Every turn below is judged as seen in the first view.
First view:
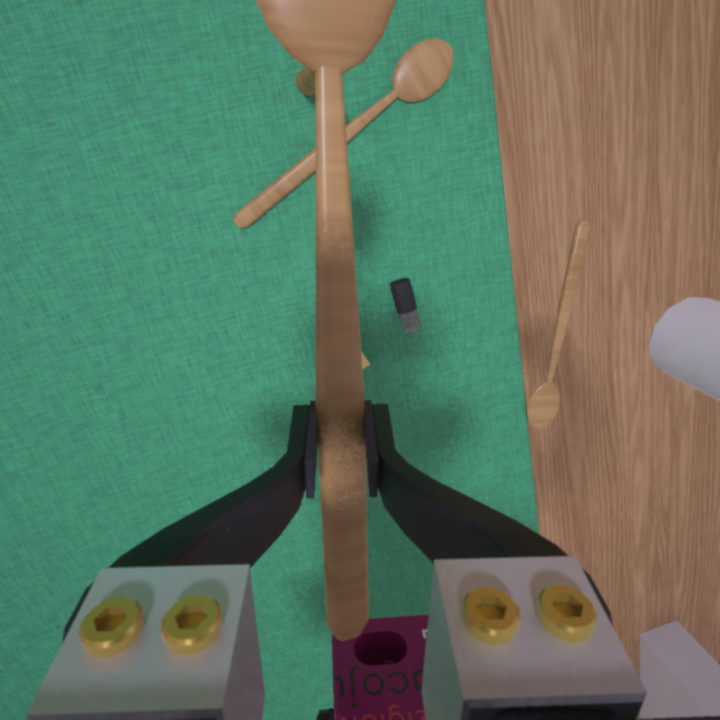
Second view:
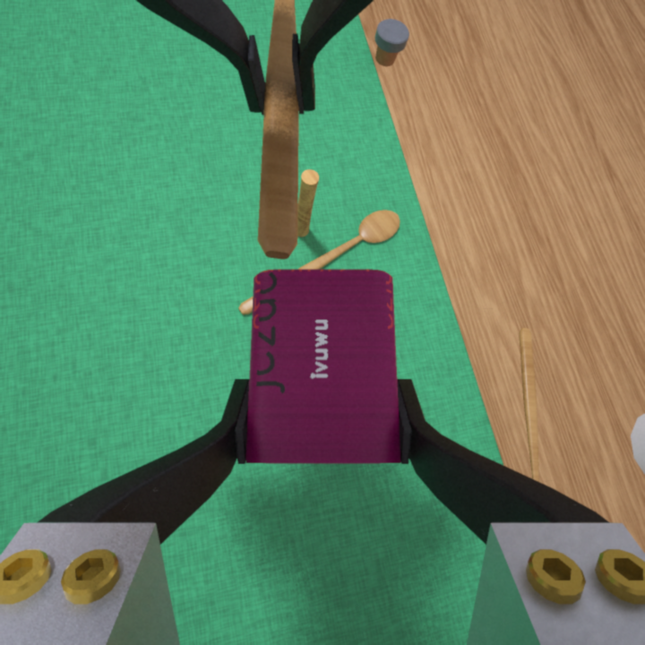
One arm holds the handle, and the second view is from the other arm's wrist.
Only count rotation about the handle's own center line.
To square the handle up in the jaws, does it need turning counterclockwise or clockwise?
clockwise
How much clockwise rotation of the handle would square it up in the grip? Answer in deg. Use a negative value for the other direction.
18
